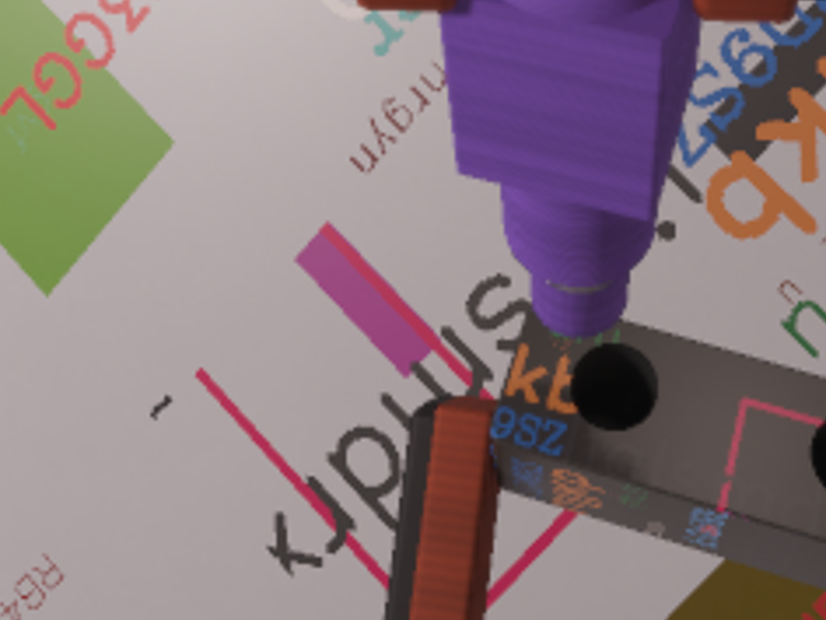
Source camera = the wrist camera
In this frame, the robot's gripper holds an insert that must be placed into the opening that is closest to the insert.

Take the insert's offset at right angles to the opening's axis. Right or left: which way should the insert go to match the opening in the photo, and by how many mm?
Right, 5.5 mm
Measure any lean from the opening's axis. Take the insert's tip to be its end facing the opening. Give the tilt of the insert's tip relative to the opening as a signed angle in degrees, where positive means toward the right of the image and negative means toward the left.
+2°
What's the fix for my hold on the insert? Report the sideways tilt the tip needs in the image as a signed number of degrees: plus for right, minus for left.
-2°
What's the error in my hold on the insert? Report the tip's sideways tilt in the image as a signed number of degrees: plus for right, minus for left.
2°
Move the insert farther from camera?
No
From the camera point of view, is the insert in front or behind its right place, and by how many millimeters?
Behind, 1.5 mm
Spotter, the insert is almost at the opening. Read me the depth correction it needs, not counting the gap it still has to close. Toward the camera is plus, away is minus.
+1.5 mm
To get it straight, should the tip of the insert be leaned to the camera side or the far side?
Lean it 6° to the far side.
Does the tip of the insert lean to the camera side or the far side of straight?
It leans to the camera side, by 6°.
